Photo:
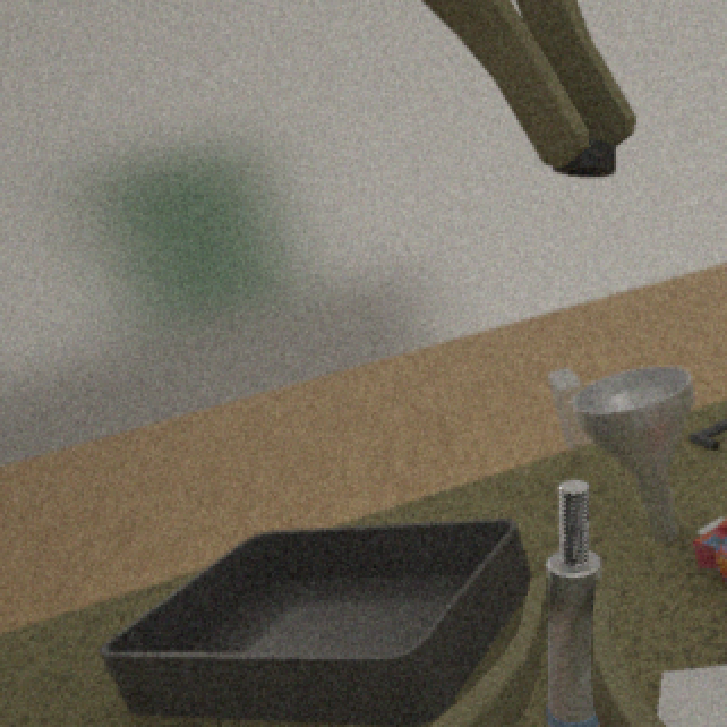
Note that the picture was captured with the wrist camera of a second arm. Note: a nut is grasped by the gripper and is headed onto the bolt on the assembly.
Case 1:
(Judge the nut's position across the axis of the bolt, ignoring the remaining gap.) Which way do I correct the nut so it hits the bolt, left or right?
left
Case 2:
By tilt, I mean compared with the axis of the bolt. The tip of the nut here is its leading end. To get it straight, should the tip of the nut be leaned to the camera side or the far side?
Lean it 12° to the far side.
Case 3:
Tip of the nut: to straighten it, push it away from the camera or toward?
Away
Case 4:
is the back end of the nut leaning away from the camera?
yes
